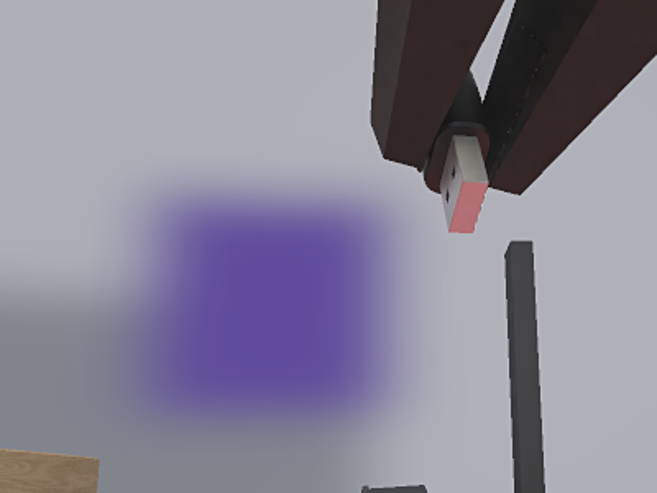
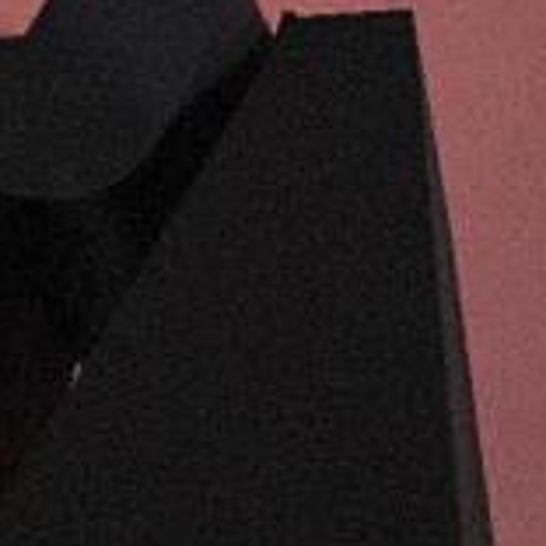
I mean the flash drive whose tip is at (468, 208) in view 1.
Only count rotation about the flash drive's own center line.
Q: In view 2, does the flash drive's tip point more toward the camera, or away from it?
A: away
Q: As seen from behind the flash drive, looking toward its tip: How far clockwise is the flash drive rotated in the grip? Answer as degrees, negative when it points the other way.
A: 13
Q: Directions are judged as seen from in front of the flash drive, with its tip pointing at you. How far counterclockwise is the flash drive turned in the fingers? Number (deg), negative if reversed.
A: 13
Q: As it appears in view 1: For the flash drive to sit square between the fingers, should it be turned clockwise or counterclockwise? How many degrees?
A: clockwise, 13°
